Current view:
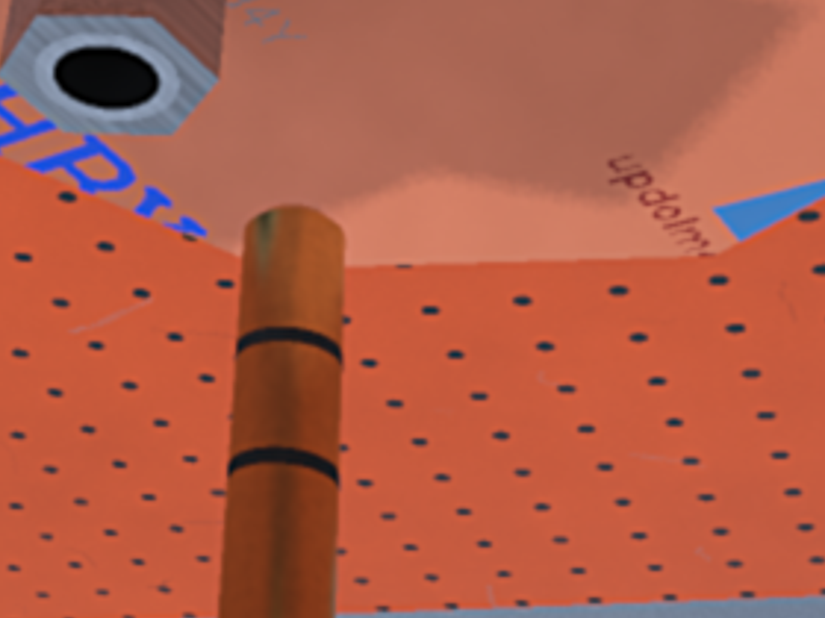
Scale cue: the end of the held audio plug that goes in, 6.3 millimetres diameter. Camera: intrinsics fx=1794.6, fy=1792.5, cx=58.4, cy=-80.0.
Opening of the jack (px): (106, 77)
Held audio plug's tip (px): (295, 223)

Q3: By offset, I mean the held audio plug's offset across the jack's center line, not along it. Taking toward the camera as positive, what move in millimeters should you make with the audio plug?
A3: 5.5 mm

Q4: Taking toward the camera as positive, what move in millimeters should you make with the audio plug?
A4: 5.5 mm

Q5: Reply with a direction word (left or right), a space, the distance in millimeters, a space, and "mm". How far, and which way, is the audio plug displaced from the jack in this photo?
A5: right 12.7 mm

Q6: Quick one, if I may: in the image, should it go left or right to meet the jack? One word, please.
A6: left
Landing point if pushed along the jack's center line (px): (298, 147)
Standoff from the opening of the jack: 5.7 mm

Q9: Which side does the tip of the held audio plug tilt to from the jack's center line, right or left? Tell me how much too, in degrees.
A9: Left, 0.2 degrees
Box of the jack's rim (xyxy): [52, 44, 160, 109]
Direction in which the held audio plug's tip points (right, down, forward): [0.13, -0.75, 0.65]
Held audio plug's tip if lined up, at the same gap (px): (95, 152)
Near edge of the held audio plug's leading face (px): (298, 204)
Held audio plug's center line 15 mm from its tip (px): (284, 446)
